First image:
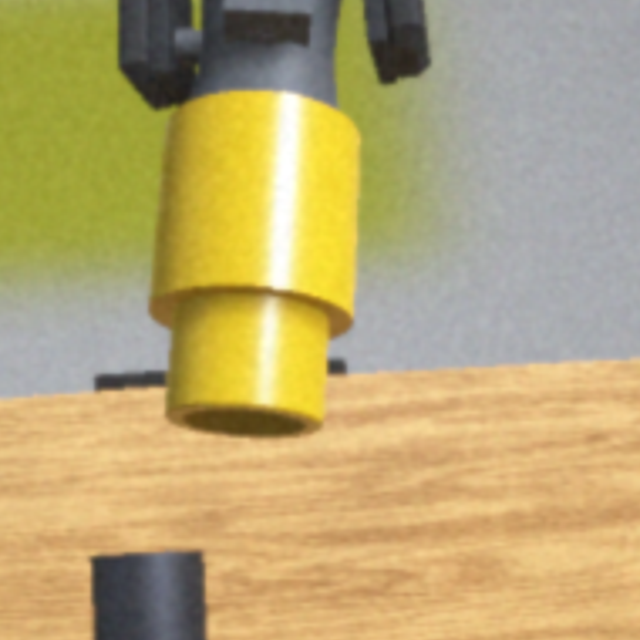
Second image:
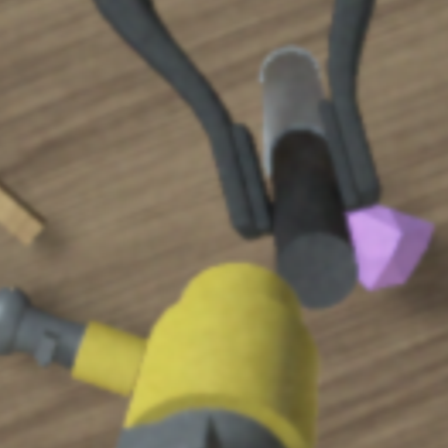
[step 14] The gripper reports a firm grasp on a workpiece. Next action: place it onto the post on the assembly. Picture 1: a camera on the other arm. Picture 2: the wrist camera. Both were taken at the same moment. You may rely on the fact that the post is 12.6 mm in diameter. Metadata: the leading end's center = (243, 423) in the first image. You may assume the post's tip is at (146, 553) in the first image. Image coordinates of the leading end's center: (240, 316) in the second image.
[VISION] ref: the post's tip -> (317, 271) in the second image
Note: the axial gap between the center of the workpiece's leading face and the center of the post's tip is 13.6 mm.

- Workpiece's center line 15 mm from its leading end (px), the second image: (230, 377)
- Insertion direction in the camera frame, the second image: [-0.03, -0.39, 0.92]
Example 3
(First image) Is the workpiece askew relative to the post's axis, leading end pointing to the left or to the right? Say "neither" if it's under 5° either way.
Left
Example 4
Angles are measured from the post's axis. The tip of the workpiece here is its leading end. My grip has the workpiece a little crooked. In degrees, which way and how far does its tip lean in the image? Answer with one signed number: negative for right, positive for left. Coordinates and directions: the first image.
6°
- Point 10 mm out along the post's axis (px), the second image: (321, 300)
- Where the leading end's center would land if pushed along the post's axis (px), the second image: (241, 276)
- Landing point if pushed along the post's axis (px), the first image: (249, 548)
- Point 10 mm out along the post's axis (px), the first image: (143, 463)
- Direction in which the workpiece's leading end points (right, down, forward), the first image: [-0.07, 0.99, -0.16]
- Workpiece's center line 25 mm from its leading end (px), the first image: (257, 210)
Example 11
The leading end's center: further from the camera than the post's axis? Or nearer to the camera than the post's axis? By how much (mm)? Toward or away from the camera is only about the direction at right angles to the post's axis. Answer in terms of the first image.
2.9 mm nearer
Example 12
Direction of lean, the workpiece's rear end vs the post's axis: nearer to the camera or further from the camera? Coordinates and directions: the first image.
Further
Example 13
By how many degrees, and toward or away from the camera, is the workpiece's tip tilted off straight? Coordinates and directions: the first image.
4 degrees, toward the camera.
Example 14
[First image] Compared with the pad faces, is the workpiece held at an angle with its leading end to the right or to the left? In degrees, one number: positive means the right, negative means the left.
-5
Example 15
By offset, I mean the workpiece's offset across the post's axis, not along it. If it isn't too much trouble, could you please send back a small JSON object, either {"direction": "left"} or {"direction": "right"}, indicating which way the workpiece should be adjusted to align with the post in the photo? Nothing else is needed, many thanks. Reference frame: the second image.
{"direction": "right"}
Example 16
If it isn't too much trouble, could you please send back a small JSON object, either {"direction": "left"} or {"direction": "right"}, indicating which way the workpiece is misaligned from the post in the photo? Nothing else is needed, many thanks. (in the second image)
{"direction": "left"}
